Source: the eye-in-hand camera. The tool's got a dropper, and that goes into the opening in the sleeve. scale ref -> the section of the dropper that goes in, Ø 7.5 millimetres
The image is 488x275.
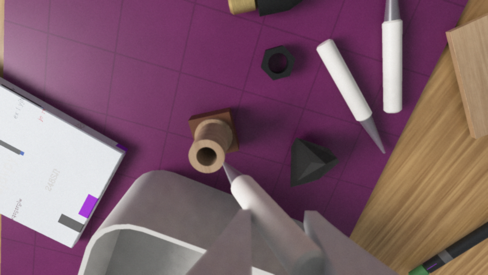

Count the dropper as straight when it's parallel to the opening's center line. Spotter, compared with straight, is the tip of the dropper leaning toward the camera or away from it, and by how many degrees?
Away from the camera, 10°

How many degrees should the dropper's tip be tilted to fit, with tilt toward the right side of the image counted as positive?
18°

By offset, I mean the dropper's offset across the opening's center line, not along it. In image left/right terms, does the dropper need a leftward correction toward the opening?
Yes

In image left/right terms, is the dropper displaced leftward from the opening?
No
